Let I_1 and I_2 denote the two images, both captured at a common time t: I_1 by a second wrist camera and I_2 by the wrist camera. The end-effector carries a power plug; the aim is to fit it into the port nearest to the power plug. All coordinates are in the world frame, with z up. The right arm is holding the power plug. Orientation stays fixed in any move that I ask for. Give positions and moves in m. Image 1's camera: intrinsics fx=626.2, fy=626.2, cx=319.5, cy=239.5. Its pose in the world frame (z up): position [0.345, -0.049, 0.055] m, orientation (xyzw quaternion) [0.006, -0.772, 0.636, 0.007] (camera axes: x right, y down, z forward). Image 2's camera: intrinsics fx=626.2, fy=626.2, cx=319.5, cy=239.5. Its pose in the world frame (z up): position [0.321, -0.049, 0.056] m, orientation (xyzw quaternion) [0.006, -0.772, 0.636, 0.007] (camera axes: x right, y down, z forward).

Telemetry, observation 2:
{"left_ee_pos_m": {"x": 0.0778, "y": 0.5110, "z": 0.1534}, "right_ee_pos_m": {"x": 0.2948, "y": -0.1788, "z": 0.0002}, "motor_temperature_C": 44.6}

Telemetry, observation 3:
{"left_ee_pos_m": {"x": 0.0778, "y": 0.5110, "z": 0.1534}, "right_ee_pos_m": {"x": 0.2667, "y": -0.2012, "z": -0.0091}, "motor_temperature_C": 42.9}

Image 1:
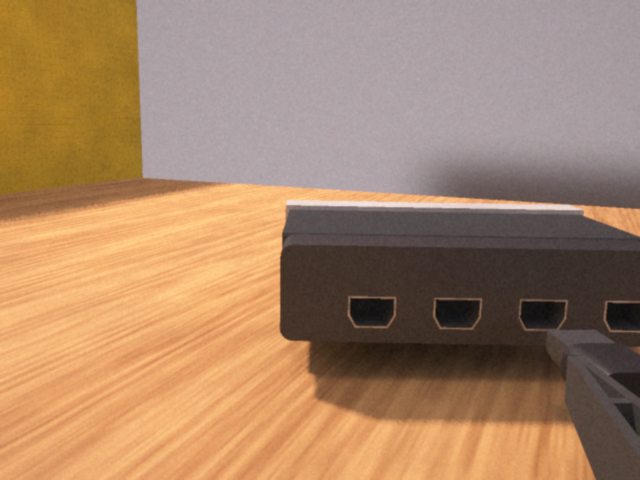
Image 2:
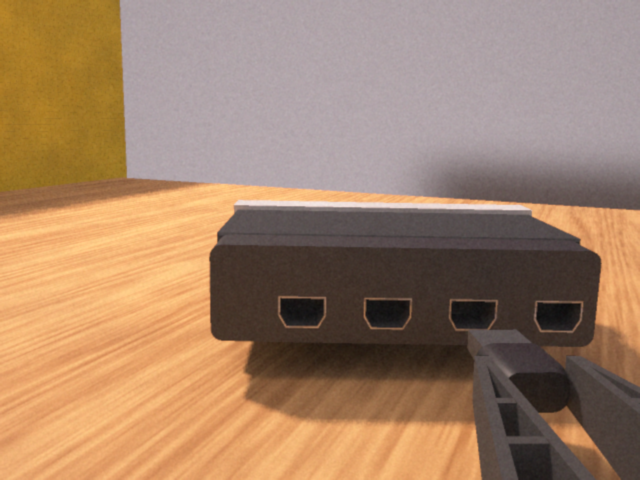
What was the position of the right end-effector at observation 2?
{"x": 0.2948, "y": -0.1788, "z": 0.0002}

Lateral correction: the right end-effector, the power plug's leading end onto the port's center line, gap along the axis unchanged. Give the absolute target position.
{"x": 0.2667, "y": -0.2012, "z": -0.0075}
